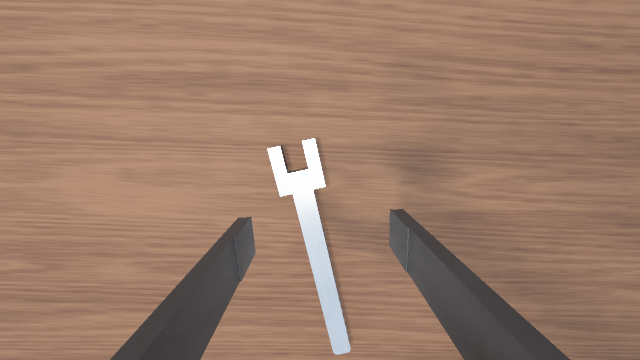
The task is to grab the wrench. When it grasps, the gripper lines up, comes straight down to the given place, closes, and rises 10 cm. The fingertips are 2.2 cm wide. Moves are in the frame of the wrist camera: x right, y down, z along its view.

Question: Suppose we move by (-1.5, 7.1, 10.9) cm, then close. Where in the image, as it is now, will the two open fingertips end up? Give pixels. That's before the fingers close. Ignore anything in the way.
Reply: (270, 276) and (343, 272)

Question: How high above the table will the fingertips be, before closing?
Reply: 0.6 cm

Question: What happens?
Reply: It's held firmly, and lifts cleanly.
